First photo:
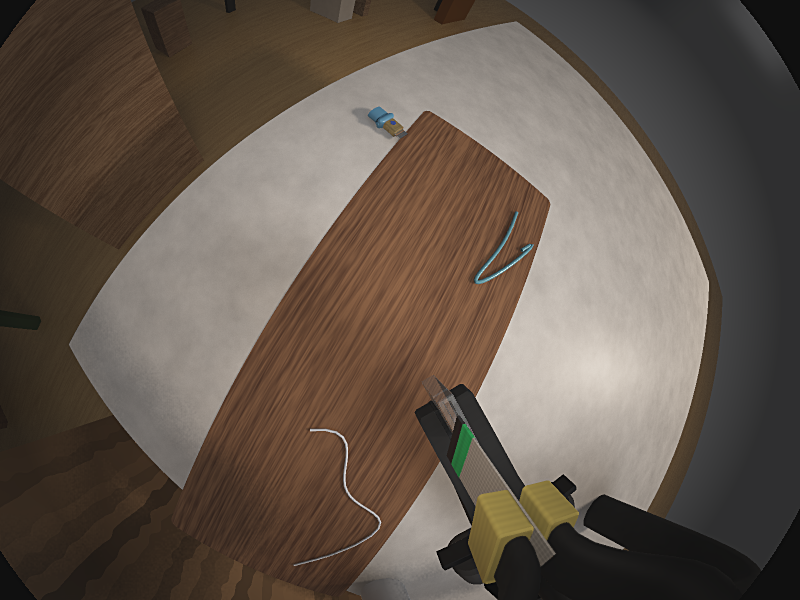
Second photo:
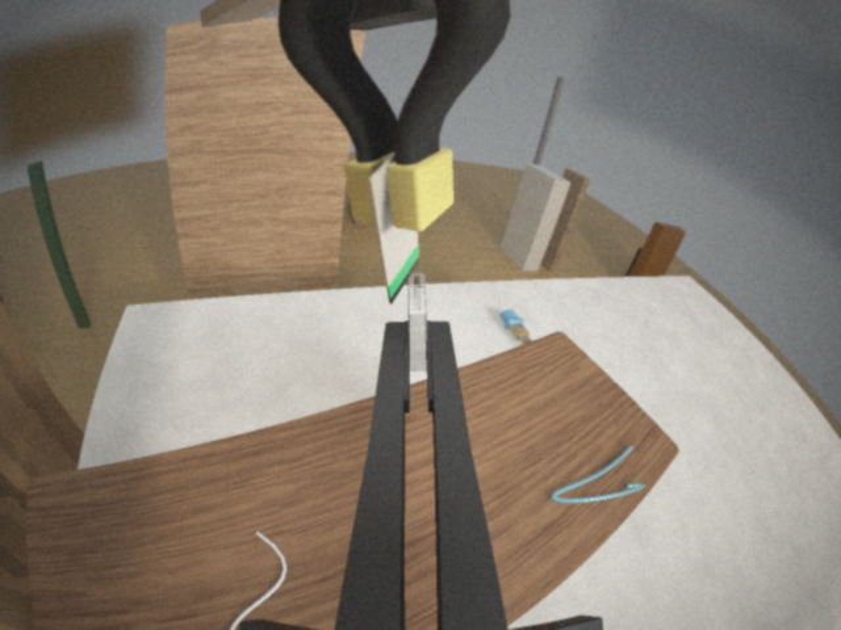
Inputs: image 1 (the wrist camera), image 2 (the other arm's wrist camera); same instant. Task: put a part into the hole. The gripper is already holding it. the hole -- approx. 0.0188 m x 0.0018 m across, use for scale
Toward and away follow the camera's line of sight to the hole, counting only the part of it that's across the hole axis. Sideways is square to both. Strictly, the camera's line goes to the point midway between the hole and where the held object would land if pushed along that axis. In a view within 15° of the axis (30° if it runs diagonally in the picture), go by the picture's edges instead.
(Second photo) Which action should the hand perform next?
Swing the part's back end 21° to the far side, pivoting on its tip. Roll it 29° counterclockwise, as seen from its back end. Move the part 3.9 mm right. Then slide it straight in.

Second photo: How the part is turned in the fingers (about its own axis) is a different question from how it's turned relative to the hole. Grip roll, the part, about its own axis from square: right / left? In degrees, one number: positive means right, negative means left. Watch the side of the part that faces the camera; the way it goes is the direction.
-2
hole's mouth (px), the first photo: (459, 425)
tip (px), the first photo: (452, 436)
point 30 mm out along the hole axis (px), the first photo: (497, 471)
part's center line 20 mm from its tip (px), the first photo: (481, 483)
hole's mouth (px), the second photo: (416, 291)
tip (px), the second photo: (404, 282)
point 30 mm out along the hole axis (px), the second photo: (415, 206)
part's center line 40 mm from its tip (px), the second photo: (395, 186)
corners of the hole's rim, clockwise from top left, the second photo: (414, 275), (419, 275), (420, 309), (414, 309)
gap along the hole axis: 3.9 mm
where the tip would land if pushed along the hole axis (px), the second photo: (404, 292)
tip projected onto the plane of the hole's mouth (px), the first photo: (449, 431)

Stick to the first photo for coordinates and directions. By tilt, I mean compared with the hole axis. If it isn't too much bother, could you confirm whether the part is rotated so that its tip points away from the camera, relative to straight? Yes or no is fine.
No
